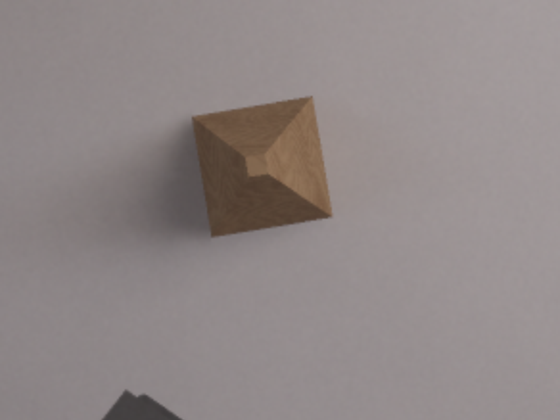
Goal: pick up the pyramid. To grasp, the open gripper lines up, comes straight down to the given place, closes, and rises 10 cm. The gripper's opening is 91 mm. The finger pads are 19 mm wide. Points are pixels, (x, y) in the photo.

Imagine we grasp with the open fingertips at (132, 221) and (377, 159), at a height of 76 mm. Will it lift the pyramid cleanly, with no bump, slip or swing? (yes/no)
yes
